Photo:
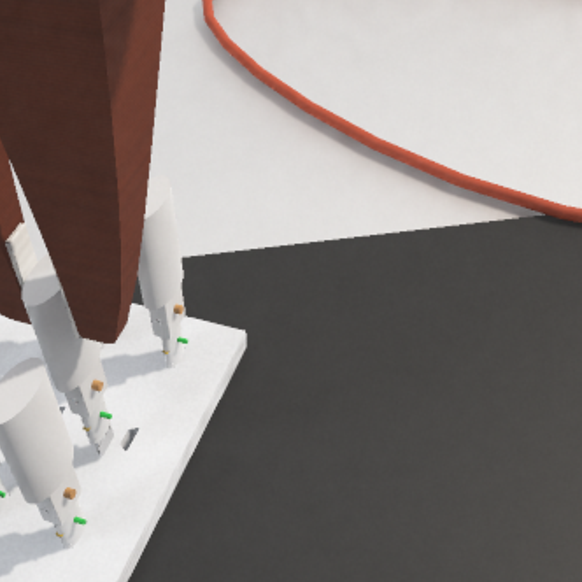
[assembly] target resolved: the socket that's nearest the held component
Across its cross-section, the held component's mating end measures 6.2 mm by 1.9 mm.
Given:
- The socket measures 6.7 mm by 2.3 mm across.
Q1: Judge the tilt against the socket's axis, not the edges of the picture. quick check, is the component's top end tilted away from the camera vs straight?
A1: no
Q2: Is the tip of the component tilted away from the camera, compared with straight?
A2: Yes
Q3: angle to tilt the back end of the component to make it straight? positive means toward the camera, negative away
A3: -2°
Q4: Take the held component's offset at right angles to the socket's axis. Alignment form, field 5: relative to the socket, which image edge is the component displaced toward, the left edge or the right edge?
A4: Left edge
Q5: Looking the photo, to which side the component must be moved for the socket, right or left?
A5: Right
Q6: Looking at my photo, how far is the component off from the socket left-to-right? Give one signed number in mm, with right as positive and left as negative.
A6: -5 mm
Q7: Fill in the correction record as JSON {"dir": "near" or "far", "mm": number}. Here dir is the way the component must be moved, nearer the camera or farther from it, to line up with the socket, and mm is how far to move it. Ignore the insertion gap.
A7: {"dir": "far", "mm": 1}
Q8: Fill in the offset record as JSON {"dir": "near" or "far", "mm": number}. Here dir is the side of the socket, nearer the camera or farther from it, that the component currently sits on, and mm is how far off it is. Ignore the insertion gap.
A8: {"dir": "near", "mm": 1}
